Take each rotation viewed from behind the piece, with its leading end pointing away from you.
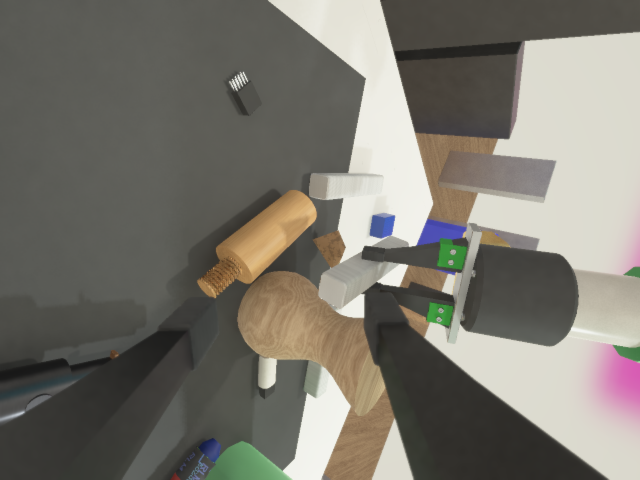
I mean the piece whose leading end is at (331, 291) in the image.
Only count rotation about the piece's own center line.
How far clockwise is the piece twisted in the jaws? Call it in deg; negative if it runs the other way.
-7
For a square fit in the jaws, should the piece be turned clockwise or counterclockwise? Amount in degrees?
clockwise, 7°
